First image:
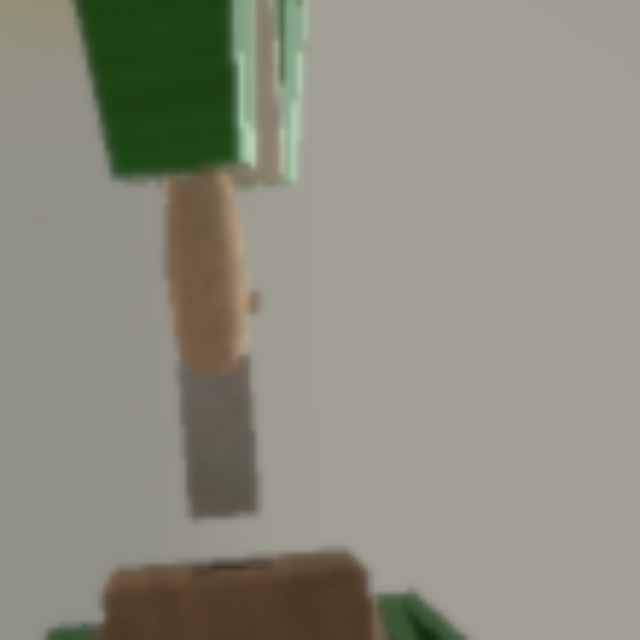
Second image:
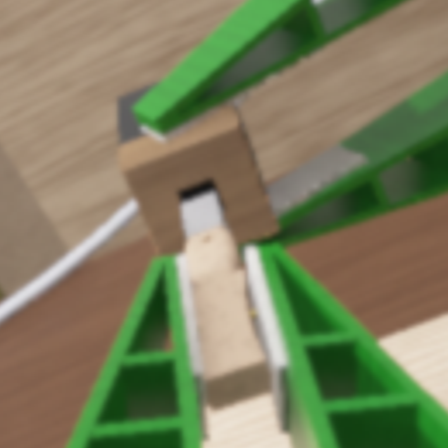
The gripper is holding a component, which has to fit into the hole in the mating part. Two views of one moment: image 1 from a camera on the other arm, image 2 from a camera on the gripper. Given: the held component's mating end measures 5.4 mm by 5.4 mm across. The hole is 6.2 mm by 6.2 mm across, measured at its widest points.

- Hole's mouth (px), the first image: (232, 566)
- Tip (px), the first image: (224, 515)
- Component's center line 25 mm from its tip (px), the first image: (199, 181)
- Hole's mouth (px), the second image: (201, 200)
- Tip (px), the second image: (203, 212)
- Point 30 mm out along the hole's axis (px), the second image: (218, 288)
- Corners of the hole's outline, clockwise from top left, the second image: (175, 191), (212, 177), (226, 210), (189, 224)
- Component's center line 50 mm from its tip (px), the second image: (238, 385)
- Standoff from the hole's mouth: 4.0 mm
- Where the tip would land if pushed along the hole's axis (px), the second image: (201, 202)
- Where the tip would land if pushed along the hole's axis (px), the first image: (228, 567)
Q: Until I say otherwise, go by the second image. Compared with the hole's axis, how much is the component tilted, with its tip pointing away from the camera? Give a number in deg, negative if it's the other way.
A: 0
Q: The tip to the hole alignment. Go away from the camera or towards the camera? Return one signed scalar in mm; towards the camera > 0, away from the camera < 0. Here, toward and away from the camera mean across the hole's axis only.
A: 0.3
